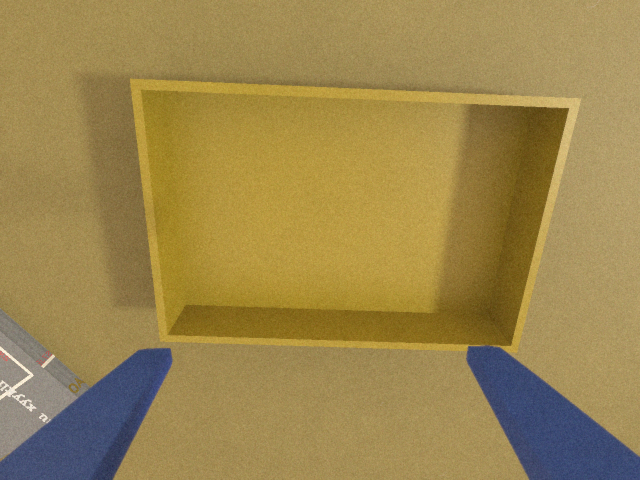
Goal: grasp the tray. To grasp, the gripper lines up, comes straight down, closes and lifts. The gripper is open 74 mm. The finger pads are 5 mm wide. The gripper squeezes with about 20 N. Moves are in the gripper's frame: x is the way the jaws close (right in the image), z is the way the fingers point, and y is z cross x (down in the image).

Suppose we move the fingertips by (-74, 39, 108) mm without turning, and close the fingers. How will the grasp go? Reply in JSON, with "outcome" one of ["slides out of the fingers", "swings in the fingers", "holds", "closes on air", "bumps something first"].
{"outcome": "holds"}

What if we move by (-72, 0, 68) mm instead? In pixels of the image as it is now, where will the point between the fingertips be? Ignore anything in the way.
(143, 252)

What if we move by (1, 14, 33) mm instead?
(323, 327)
